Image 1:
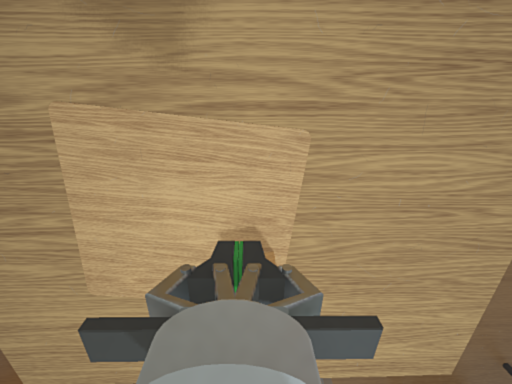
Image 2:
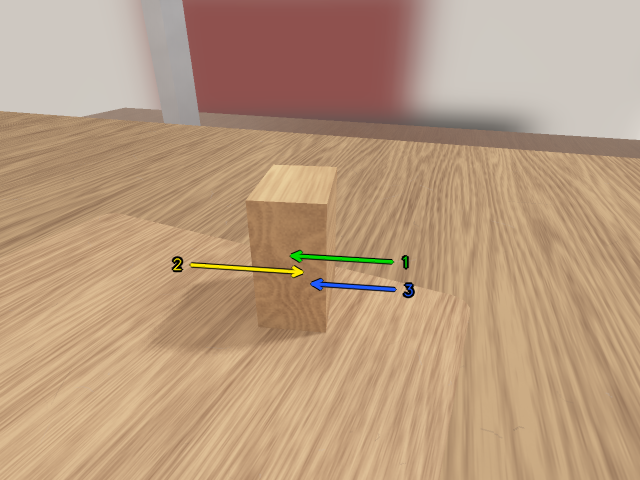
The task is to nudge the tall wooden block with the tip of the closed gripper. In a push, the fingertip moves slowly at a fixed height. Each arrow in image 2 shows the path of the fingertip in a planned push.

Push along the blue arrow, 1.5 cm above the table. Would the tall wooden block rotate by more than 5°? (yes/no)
yes
